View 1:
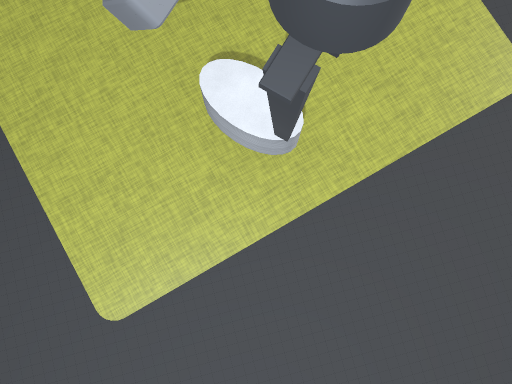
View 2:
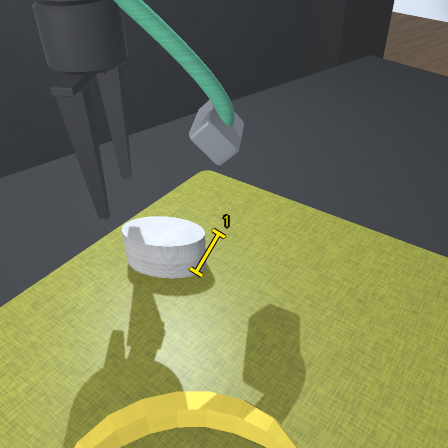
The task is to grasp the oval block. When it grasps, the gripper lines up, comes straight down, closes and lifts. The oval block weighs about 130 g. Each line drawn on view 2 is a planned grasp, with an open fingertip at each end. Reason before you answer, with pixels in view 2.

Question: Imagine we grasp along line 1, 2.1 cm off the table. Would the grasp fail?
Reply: Open fingertips: (196, 271) and (218, 233)
Way in: clear.
The fingers overlap it by 2.2 cm from their tips.
They only catch its edge, so the first finger pushes it aside.
Answer: Yes
